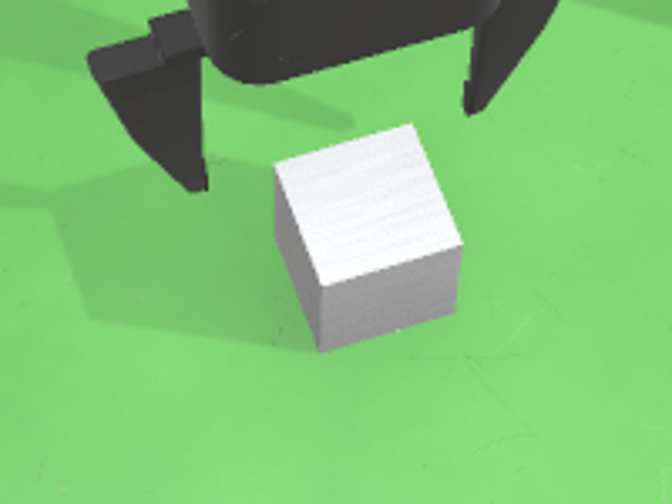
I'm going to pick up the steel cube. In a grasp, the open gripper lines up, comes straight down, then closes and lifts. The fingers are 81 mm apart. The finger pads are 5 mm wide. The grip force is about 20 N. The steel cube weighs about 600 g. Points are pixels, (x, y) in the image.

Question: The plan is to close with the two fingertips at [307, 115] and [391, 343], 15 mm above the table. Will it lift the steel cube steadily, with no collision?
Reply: Yes
